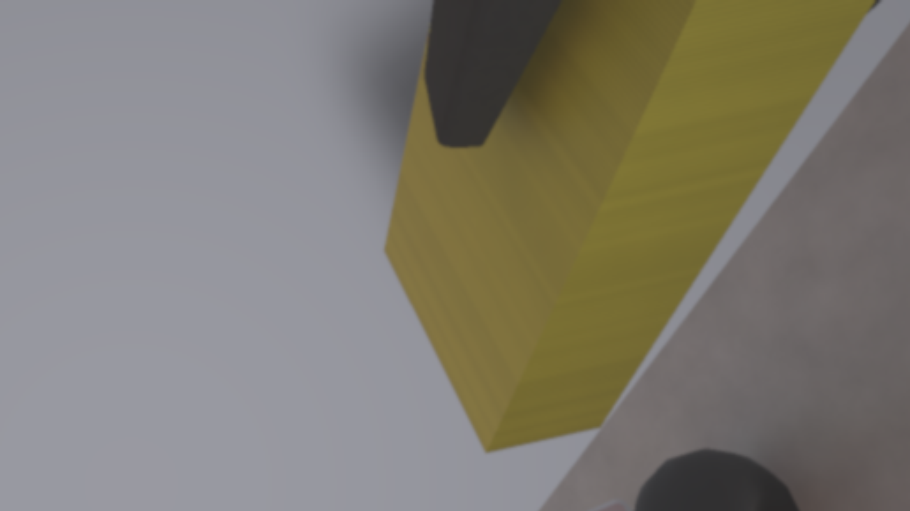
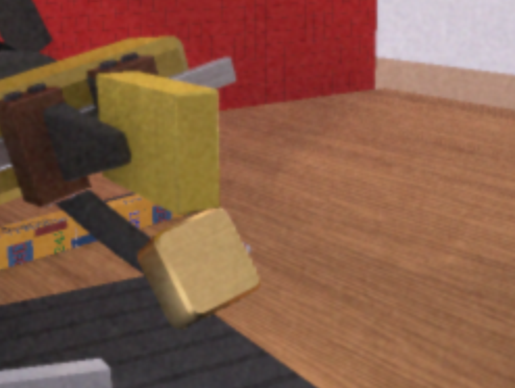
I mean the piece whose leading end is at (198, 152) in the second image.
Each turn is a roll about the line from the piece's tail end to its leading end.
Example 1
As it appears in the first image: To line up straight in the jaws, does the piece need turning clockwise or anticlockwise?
Clockwise
